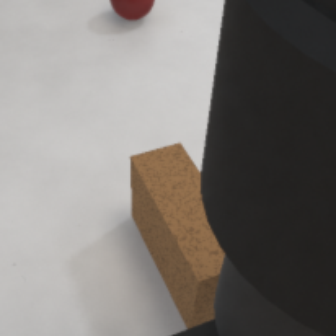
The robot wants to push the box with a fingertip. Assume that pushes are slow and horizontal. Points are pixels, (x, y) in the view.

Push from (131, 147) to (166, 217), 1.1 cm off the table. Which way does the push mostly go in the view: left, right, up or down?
down

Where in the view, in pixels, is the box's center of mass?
(184, 234)

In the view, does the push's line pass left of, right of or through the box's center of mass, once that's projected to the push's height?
Through it

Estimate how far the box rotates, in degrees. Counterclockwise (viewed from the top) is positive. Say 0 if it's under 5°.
0
